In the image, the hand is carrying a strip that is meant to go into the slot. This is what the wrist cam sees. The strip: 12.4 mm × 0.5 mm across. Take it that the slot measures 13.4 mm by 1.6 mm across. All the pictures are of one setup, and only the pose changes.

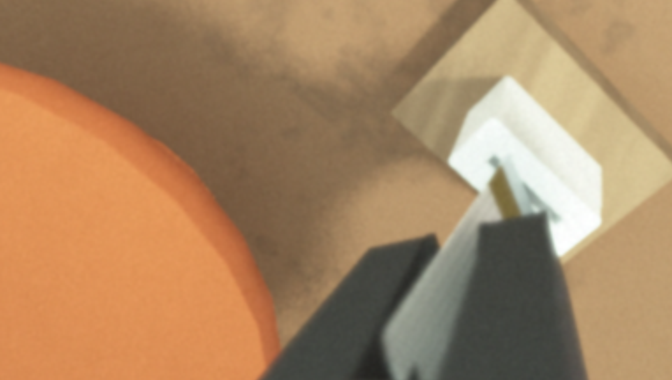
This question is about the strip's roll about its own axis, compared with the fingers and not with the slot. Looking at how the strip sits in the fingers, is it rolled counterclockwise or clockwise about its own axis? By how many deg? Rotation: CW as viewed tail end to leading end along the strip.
7° counterclockwise
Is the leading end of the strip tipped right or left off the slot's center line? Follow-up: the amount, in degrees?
9° right
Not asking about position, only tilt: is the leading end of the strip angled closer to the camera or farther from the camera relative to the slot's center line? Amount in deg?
2° closer
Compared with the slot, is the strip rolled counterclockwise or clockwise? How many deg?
24° clockwise
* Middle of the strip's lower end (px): (525, 193)
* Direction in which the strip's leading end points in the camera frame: [0.29, -0.53, 0.80]
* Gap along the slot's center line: 1 mm

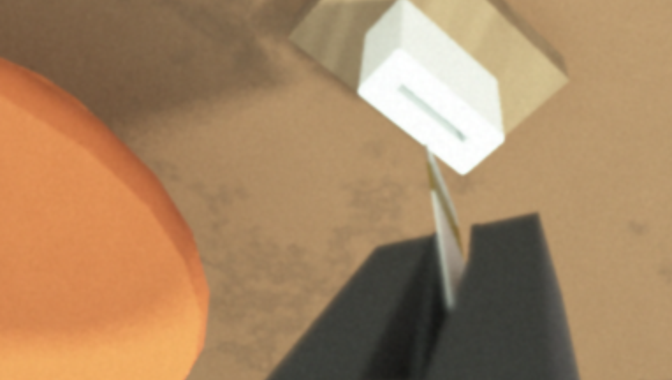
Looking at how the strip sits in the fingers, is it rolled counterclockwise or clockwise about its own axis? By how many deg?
0°
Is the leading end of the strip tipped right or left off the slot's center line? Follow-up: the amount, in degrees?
5° left
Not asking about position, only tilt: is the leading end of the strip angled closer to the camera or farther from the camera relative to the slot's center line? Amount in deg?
1° closer
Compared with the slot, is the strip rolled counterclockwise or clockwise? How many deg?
29° clockwise
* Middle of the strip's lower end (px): (440, 178)
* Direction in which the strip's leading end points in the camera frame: [-0.15, -0.70, 0.69]
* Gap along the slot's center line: 14 mm

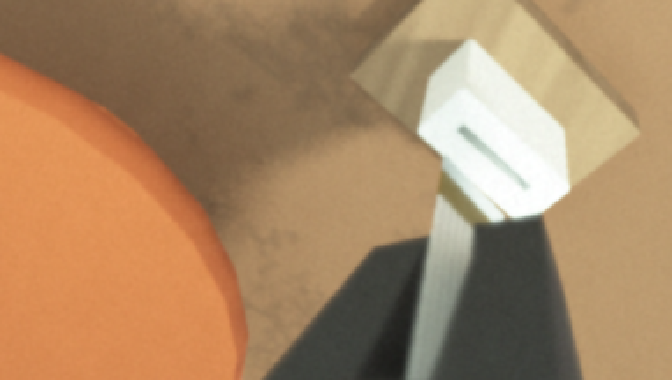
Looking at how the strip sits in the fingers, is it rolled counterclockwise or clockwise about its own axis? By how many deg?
23° counterclockwise
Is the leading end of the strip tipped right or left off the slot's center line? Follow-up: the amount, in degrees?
0°
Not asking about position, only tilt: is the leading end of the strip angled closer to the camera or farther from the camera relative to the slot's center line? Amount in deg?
0°
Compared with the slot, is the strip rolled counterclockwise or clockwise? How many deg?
6° clockwise
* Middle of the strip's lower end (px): (474, 186)
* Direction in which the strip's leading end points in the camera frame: [0.03, -0.62, 0.78]
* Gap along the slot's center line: 3 mm

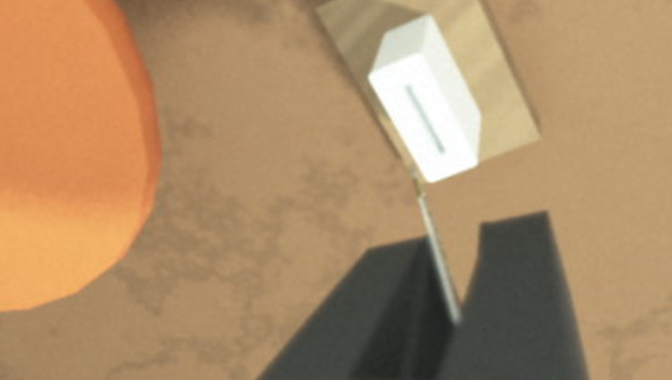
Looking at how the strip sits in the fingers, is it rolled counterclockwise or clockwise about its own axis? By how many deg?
0°
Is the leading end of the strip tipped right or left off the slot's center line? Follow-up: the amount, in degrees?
12° left
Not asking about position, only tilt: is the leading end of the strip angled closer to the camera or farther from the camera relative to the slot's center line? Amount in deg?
9° farther
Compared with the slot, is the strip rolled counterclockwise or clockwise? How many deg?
9° clockwise
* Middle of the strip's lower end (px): (425, 203)
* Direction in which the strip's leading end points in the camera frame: [-0.21, -0.53, 0.82]
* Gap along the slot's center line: 24 mm

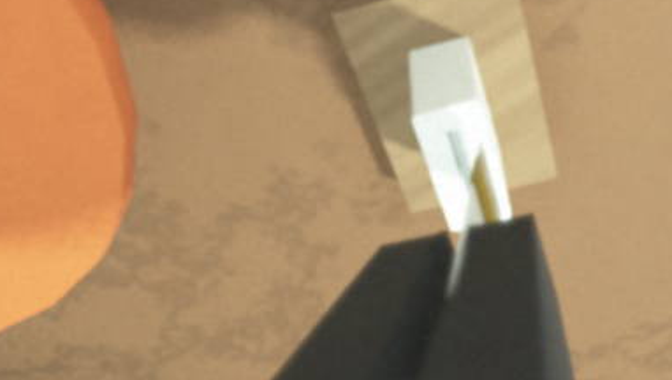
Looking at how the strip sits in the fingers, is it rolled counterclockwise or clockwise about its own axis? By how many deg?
3° clockwise
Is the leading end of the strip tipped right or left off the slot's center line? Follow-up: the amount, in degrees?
11° right
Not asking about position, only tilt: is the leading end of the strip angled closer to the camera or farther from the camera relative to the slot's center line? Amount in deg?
4° farther
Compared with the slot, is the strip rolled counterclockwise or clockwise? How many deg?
0°
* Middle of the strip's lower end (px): (490, 177)
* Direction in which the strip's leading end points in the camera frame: [0.09, -0.68, 0.73]
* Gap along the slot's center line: 4 mm

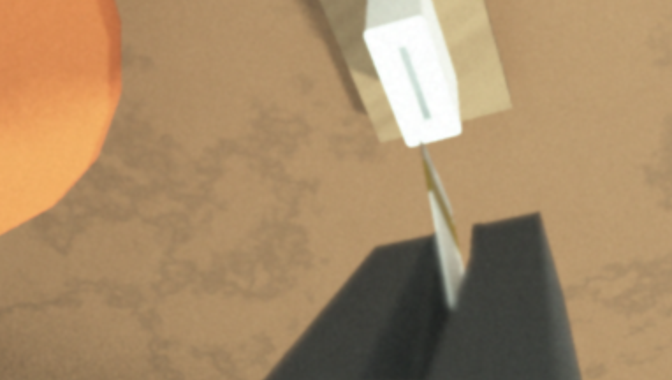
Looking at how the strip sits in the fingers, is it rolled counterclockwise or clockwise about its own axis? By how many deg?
1° clockwise
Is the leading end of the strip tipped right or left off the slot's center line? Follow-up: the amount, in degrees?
6° left
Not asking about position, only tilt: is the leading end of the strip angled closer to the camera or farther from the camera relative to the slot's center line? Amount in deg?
4° closer
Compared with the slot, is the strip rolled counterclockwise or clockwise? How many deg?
1° counterclockwise
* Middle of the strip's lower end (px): (435, 174)
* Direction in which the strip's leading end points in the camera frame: [-0.18, -0.74, 0.65]
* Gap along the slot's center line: 24 mm

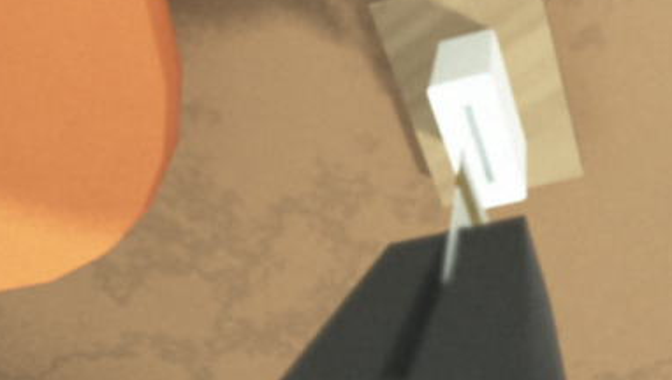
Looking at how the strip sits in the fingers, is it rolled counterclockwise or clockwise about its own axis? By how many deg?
0°
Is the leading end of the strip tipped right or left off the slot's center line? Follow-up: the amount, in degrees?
0°
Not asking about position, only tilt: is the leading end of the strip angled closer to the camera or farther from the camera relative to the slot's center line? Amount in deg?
0°
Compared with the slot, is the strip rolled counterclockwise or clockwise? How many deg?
0°
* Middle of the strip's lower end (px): (475, 186)
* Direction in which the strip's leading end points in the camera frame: [0.03, -0.62, 0.78]
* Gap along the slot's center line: 11 mm

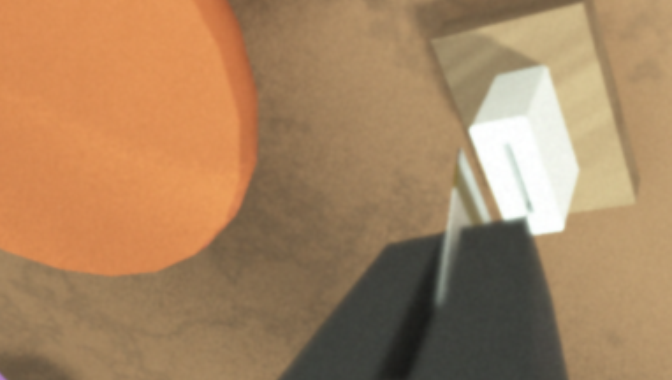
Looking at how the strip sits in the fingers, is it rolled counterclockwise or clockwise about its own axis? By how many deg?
3° counterclockwise
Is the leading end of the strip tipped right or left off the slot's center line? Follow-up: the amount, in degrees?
10° left
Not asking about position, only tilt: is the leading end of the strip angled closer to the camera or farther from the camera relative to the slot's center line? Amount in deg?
7° farther
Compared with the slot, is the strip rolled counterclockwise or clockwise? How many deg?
0°
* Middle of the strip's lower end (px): (475, 186)
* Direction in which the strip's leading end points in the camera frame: [0.03, -0.62, 0.78]
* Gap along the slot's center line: 15 mm
